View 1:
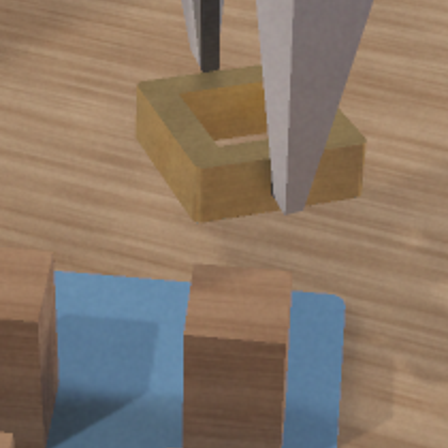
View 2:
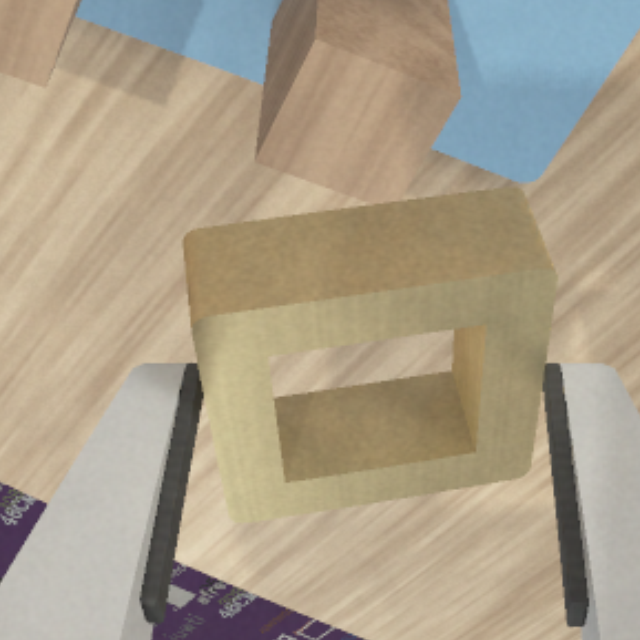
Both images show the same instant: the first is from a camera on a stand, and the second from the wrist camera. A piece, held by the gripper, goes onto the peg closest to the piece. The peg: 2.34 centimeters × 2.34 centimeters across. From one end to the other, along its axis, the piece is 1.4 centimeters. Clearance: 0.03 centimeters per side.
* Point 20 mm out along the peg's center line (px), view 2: (356,210)
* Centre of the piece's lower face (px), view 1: (245,165)

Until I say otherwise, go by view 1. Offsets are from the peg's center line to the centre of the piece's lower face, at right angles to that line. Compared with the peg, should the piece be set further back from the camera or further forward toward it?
Further forward
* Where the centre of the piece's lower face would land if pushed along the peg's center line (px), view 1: (241,300)
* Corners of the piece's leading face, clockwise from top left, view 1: (132,134), (292,111), (364,197), (194,225)

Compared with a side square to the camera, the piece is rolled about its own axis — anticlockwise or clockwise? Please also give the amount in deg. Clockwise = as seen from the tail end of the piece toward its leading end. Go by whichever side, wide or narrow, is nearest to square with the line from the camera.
24° anticlockwise
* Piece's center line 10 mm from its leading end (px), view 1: (248,126)
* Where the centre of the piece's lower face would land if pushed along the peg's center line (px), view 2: (358,134)
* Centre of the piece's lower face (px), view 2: (359,322)
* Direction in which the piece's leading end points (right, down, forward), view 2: [-0.20, -0.72, 0.67]
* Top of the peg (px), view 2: (356,129)
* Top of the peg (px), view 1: (238,302)
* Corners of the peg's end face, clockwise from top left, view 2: (315,39), (461,96), (392,212), (254,162)

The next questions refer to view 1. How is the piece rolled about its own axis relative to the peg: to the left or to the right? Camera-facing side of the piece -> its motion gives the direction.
Right

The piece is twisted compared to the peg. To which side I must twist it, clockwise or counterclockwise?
Clockwise

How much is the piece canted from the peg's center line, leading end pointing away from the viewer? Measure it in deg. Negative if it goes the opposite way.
-11

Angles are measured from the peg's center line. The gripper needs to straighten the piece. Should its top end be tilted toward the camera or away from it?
toward
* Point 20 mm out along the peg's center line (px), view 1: (240,239)

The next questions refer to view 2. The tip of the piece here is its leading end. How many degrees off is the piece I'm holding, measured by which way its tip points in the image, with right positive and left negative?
-9°

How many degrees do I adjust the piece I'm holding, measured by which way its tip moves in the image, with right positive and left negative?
9°
